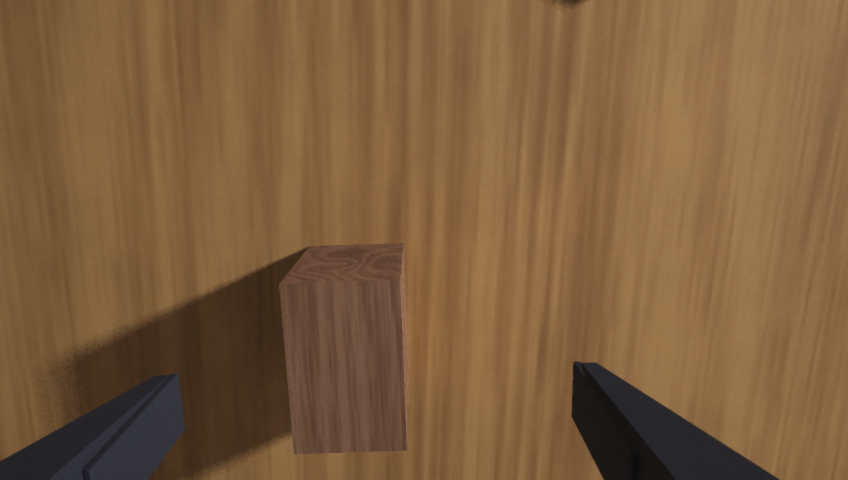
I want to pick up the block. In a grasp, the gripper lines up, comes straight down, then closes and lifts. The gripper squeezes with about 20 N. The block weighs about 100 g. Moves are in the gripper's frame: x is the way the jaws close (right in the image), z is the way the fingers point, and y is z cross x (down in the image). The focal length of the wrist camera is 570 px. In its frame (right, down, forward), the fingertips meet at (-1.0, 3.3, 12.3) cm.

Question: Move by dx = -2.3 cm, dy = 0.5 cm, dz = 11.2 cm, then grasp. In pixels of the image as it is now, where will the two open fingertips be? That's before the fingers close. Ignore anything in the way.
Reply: (237, 278) and (442, 272)

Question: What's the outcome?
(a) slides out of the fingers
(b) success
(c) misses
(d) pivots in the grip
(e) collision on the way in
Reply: b

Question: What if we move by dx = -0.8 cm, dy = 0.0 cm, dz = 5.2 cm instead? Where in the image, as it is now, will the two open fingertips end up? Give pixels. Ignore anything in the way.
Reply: (222, 317) and (499, 309)

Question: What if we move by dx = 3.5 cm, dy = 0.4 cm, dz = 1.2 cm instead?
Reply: (351, 384) and (702, 374)
